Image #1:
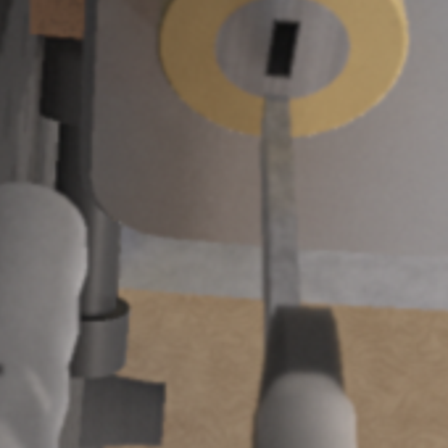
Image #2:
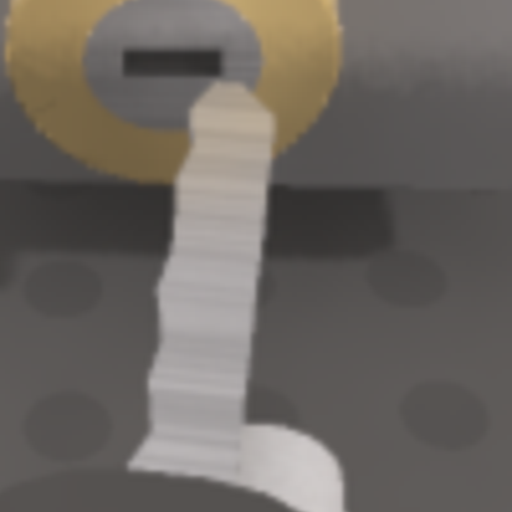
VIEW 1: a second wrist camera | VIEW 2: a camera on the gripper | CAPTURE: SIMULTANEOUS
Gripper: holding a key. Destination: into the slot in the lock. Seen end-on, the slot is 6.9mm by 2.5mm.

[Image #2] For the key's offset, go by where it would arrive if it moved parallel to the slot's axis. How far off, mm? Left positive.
-3.8 mm
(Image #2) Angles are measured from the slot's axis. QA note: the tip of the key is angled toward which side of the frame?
Right
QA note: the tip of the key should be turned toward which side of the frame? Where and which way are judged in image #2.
Left
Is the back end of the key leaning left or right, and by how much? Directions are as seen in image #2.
Left, 7°
